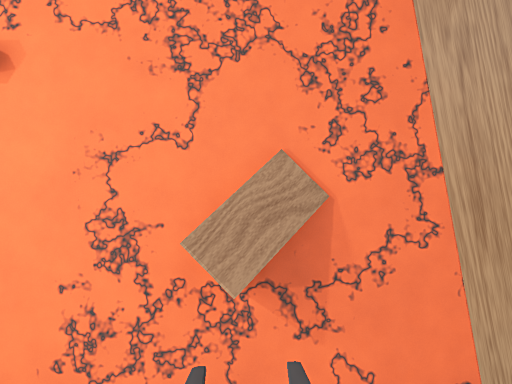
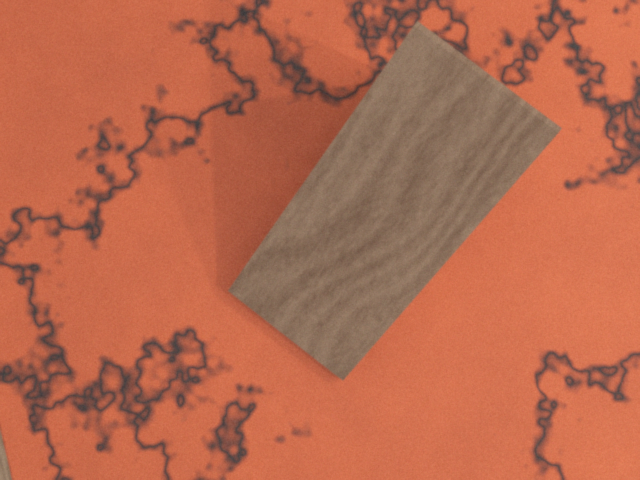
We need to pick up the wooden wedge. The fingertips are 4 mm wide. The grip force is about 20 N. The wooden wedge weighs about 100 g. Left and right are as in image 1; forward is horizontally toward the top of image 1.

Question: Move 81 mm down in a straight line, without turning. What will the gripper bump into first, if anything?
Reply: Nothing
